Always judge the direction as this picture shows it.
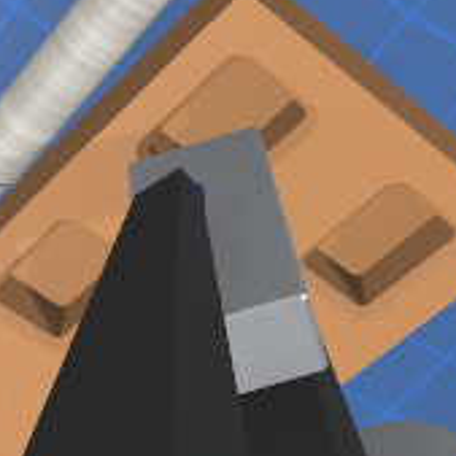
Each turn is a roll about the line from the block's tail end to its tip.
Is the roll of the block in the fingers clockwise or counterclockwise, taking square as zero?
clockwise
